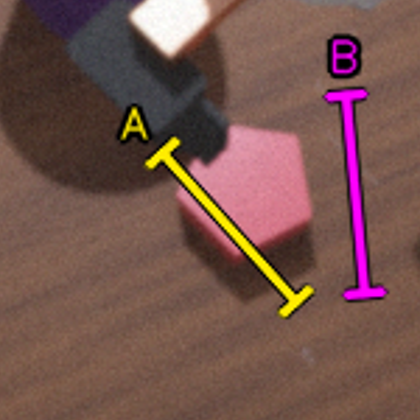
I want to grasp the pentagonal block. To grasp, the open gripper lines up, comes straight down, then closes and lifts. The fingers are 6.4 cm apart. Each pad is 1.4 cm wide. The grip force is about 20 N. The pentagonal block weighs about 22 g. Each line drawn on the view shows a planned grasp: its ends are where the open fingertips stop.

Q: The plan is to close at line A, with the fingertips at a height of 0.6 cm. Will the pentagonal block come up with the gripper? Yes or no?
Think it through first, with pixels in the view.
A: Open fingertips: [162, 153] and [295, 301]
Way in: clear.
The fingers overlap it by 1.6 cm from their tips.
Width at the pads: 3.3 cm
Once gripped, the pads press on it about 20° from head-on.
Weight: about 22 g
Center of mass: [245, 192], 1.2 cm horizontally from the middle of where it's gripped
The pads can hold that.
Answer: Yes
